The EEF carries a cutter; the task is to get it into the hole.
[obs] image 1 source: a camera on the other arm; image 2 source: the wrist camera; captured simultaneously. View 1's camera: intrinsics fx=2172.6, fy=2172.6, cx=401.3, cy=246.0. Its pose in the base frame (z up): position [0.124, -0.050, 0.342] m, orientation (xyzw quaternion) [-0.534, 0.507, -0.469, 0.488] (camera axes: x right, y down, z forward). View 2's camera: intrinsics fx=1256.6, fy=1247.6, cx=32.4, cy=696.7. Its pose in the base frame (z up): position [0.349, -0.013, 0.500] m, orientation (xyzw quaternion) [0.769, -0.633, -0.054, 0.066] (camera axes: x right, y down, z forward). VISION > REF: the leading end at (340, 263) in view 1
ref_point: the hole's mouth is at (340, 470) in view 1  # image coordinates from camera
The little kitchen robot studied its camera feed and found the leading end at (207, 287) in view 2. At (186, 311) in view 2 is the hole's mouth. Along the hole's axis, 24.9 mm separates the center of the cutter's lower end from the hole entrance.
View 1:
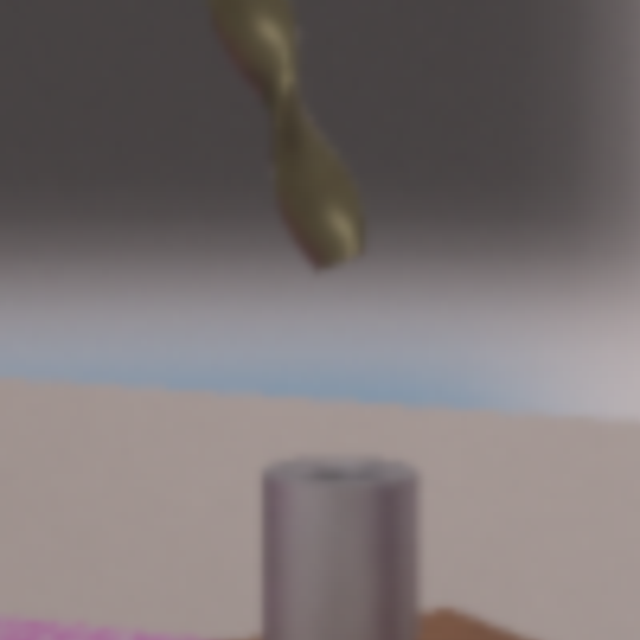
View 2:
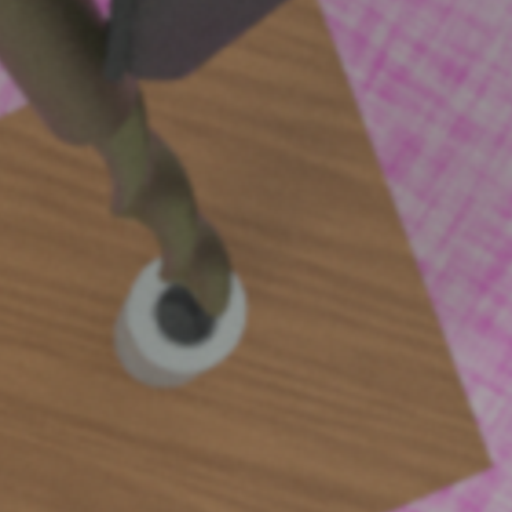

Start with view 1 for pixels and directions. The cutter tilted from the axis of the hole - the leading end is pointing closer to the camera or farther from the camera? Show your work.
If it were straight, the cutter would be seen about 85° from end-on
It's seen about 92° from end-on
Its top leans 92 - 85 = 7° farther from the camera, so its leading end points closer to the camera
Answer: Closer
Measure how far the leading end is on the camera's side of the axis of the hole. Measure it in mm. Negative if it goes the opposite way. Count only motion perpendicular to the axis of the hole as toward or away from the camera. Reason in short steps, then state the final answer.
Leading end at (340, 263), hole at (340, 470)
Gap along the axis ≈ 24.9 mm
Pushed straight in, it lands at (339, 470)
Its miss has a component of 0.0 px farther from the camera
Scale that way ≈ 1.57 px/mm
Offset = 0.0 / 1.57 = 0.0 mm
Answer: 0.0
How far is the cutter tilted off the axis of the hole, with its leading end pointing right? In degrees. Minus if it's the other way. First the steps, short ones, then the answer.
Leading end at (340, 263)
30 mm back along its center line: (256, 26)
If it were straight, that would be at (341, 9)
The difference has a component of 85.9 px left
At about 8.46 px/mm, that's 85.9 / 8.46 = 10.2 mm
Its top leans asin(10.2 / 30) = 20° that way, so its leading end points right
Answer: 20
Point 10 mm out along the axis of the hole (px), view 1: (340, 388)
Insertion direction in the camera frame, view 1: [-0.01, 1.00, 0.08]
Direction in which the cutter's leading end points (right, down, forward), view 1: [0.34, 0.94, -0.03]
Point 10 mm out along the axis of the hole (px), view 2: (194, 302)
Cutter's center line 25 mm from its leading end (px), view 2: (168, 224)
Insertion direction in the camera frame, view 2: [0.00, -0.17, 0.99]
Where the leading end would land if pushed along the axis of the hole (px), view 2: (186, 311)
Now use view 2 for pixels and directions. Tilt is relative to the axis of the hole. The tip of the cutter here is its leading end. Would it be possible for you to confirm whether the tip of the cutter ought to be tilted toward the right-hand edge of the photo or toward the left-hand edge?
It ought to be tilted toward the left-hand edge.
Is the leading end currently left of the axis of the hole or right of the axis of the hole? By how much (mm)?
0.1 mm left
